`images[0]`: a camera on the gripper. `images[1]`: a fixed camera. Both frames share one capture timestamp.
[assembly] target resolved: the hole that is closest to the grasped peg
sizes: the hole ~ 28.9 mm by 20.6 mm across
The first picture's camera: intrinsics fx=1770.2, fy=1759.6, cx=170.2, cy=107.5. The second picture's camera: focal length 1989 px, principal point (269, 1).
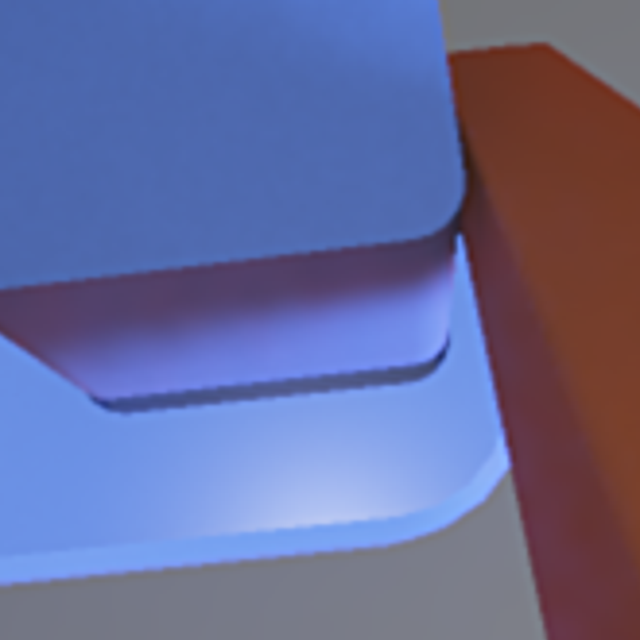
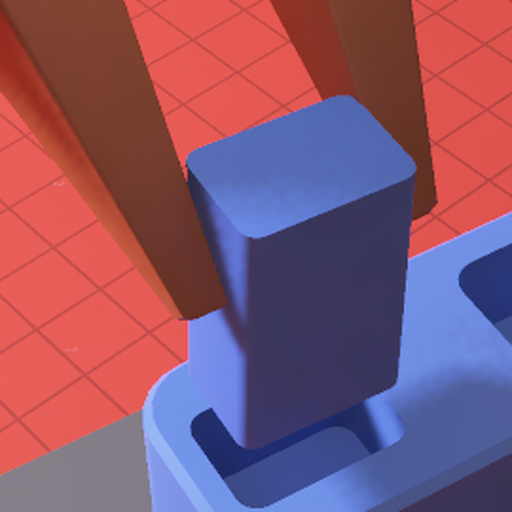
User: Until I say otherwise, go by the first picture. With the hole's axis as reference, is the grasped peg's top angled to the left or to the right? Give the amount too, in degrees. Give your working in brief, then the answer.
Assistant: Tip at (246, 251)
30 mm back along its center line: (197, 146)
If it were straight, that would be at (221, 158)
The difference has a component of 24.4 px to the left
At about 17.8 px/mm, that's 24.4 / 17.8 = 1.4 mm
Its top leans asin(1.4 / 30) = 3° that way, so its tip points to the right
=> 3° left
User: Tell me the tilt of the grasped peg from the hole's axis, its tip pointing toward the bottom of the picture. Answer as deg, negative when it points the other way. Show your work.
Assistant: Tip at (246, 251)
30 mm back along its center line: (197, 146)
If it were straight, that would be at (221, 158)
The difference has a component of 12.8 px toward the top of the picture
At about 17.25 px/mm, that's 12.8 / 17.25 = 0.7 mm
Its top leans asin(0.7 / 30) = 1° that way, so its tip points toward the bottom of the picture
=> +1
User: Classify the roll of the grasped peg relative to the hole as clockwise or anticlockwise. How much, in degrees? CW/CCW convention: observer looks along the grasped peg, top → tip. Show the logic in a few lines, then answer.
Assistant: Across its tip, its midline runs from (61, 273) to (435, 228)
Matched to the hole, that would run from (61, 273) to (435, 228)
So it's rolled about 0°
=> 0°
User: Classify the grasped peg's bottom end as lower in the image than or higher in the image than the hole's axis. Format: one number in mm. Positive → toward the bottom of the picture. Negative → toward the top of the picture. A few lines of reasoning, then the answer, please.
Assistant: Tip at (246, 251), hole at (253, 268)
Gap along the axis ≈ 11.5 mm
Pushed straight in, it lands at (253, 277)
Its miss has a component of 8.9 px toward the bottom of the picture
Scale that way ≈ 12.53 px/mm
Offset = 8.9 / 12.53 = 0.7 mm
=> +0.7
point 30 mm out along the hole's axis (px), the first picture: (232, 188)
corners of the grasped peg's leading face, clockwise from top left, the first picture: (51, 150), (417, 103), (454, 359), (71, 403)
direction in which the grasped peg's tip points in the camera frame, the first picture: [0.13, 0.28, 0.95]
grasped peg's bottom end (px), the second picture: (293, 373)
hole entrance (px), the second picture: (297, 427)
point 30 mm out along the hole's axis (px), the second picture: (291, 291)
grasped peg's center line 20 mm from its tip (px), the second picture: (296, 281)
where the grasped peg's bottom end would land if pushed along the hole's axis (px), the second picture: (295, 423)
